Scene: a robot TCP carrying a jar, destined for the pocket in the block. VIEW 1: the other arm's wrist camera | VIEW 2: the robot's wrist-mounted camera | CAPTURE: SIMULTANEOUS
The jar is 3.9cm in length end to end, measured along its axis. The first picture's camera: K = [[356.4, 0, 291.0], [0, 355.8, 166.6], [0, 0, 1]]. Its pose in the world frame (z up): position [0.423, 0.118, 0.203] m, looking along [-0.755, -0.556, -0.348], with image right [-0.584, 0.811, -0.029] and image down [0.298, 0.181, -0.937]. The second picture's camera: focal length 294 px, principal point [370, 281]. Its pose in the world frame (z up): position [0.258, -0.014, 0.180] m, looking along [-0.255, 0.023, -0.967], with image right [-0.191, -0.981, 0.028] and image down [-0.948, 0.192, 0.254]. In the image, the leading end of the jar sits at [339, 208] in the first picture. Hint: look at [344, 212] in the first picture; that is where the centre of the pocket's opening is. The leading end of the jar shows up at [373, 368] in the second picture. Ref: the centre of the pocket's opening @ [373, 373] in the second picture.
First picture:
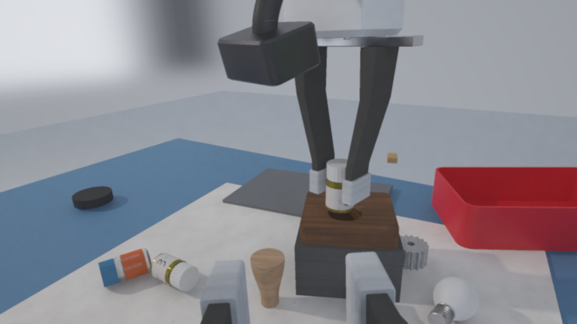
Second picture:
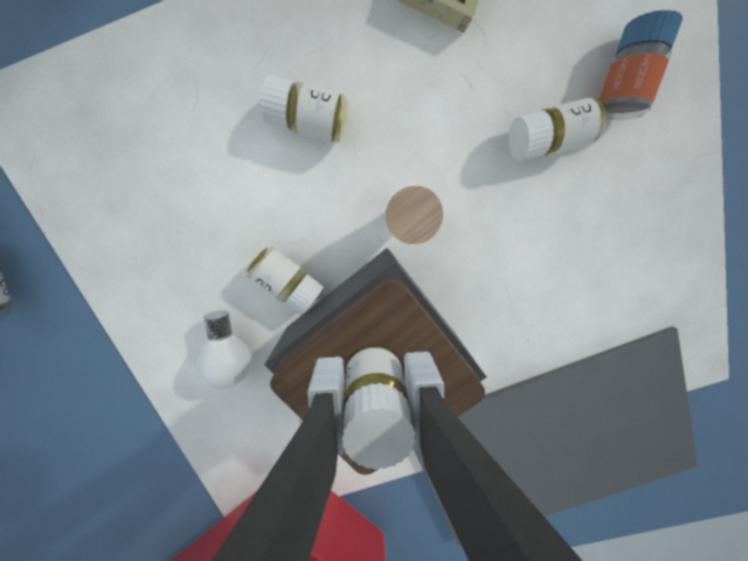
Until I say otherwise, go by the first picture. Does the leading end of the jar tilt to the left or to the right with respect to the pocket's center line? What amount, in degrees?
0°

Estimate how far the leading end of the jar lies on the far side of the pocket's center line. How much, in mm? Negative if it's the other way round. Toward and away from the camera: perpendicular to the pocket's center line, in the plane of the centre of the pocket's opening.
-6

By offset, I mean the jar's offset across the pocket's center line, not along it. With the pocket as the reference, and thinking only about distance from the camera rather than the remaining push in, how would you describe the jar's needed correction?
Further from the camera
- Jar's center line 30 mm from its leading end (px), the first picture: [340, 174]
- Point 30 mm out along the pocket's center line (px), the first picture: [345, 179]
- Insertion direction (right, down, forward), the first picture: [0.03, 0.94, 0.35]
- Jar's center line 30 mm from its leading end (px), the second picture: [377, 417]
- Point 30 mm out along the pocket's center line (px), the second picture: [376, 421]
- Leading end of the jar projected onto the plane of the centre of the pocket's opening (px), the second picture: [373, 359]
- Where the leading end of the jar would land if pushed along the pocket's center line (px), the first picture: [339, 215]
